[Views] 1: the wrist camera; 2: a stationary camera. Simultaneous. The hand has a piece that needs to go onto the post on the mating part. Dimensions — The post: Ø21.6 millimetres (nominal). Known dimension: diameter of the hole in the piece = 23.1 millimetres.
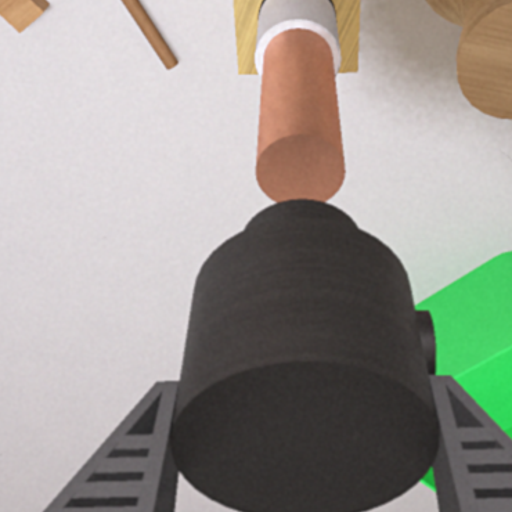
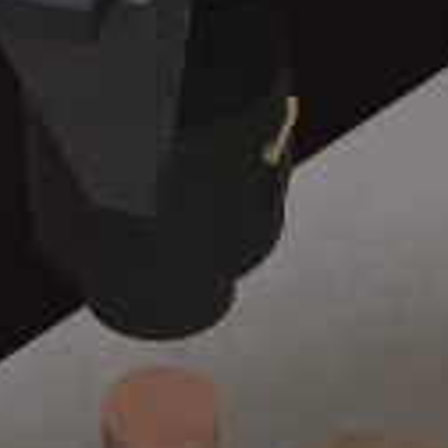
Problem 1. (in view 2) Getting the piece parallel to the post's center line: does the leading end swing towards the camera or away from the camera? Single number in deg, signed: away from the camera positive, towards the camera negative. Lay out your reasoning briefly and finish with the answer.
Leading end at [159, 290]
10 mm back along its center line: [158, 243]
If it were straight, that would be at [158, 243]
The difference has a component of 0.0 px towards the camera
At about 3.95 px/mm, that's 0.0 / 3.95 = 0.0 mm
Its back end leans asin(0.0 / 10) = 0° that way
Answer: 0
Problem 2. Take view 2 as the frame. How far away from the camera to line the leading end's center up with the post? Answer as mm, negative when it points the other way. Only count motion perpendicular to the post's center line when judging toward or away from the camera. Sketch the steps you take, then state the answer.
View 2: leading end at [159, 290], post at [160, 407]
View 1: leading end at [301, 246], post at [300, 172]
Let g be the gap along the axis, d the offset away from view 2's camera, and s the offset to the right in view 2
s ≈ 0.1 mm
In view 2 it looks 19.3 mm out along the axis: 0.73 g + 0.68 d = 19.3
In view 1 it looks -0.1 mm across the axis (right is positive): 0.95 d + 0.3 s = -0.1
Solving: g = 26.6 mm, d = -0.1 mm
Answer: 0.1
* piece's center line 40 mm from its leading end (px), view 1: [304, 408]
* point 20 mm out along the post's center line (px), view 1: [301, 226]
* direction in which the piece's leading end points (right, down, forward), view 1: [-0.02, -0.58, 0.81]
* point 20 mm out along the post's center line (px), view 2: [159, 320]
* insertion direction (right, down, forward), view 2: [0.01, 0.61, 0.79]
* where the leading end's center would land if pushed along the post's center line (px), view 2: [161, 407]
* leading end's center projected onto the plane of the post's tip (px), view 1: [299, 173]
